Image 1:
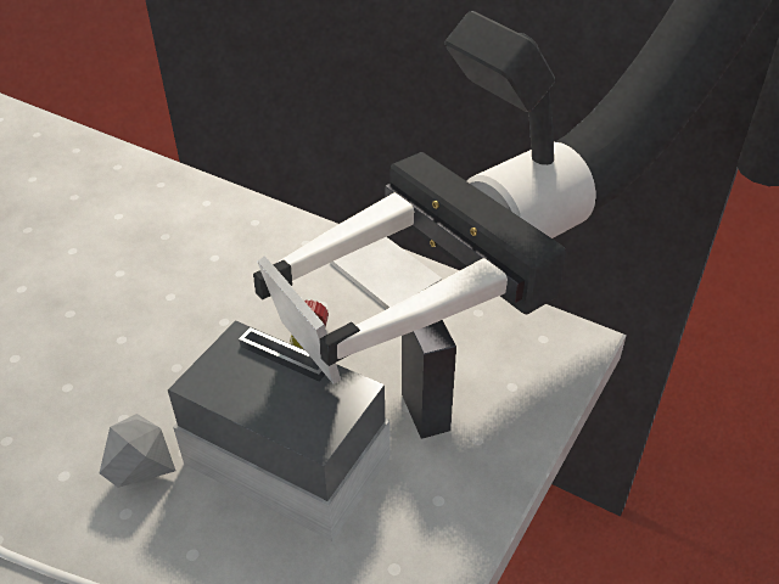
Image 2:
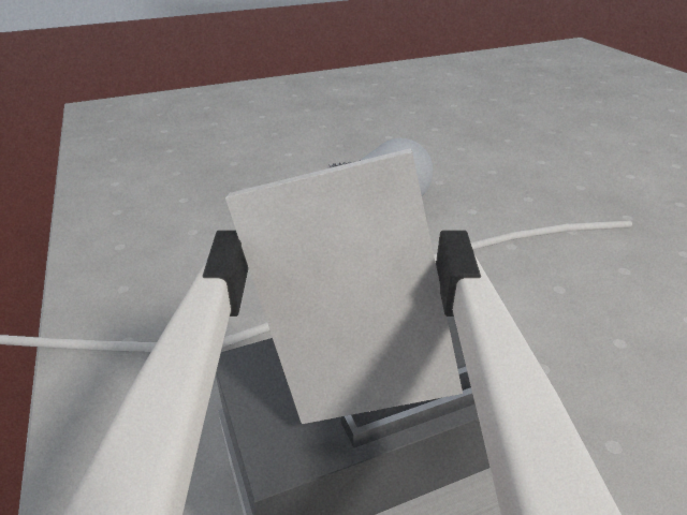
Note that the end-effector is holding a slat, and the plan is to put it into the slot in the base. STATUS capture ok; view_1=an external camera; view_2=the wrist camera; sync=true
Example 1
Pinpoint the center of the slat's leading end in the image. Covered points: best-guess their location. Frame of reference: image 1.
(310, 350)

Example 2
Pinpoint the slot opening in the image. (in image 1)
(283, 350)

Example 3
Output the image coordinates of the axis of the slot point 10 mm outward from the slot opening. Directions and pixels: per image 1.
(281, 338)

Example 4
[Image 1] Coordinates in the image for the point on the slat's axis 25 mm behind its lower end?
(304, 333)

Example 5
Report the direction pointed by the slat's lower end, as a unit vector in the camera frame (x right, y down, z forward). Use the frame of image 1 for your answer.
[0.06, 0.45, 0.89]

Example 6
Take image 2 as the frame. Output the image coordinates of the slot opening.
(425, 394)

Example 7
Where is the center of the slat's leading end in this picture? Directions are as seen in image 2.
(380, 404)

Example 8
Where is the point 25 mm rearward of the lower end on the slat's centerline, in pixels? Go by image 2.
(362, 338)

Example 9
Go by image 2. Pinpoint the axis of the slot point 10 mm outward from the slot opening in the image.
(427, 374)

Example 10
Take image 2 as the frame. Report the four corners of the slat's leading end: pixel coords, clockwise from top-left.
(303, 414), (460, 384), (462, 394), (301, 424)

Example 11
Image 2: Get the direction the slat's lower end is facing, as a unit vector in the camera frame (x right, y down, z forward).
[0.25, 0.91, 0.34]

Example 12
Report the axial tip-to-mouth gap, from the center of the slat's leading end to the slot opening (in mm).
6.8

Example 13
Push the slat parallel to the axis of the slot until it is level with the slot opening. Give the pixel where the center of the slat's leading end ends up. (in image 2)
(380, 418)

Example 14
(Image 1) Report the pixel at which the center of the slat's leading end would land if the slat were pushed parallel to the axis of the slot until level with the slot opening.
(311, 358)

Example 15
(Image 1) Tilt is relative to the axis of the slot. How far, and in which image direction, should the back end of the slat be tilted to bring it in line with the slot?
6° to the right

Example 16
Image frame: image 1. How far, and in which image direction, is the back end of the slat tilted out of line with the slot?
6° to the left

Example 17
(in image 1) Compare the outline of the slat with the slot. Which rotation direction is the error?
Clockwise

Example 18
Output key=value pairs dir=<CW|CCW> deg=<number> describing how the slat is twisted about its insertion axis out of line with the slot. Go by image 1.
dir=CW deg=22

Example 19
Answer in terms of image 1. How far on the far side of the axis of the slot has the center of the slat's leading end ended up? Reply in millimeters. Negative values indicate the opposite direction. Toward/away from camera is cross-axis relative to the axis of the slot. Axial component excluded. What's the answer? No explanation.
-9.5

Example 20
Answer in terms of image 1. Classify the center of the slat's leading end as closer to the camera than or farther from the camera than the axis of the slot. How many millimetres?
9.5 mm closer

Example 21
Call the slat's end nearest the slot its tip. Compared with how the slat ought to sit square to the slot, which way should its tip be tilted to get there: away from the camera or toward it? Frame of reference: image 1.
Toward it

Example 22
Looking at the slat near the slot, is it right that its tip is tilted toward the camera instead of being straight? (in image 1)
No

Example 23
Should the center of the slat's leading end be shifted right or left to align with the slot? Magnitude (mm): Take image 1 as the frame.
16.3 mm left

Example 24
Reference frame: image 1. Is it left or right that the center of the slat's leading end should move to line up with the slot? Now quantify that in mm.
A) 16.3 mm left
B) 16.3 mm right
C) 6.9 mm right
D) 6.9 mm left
A
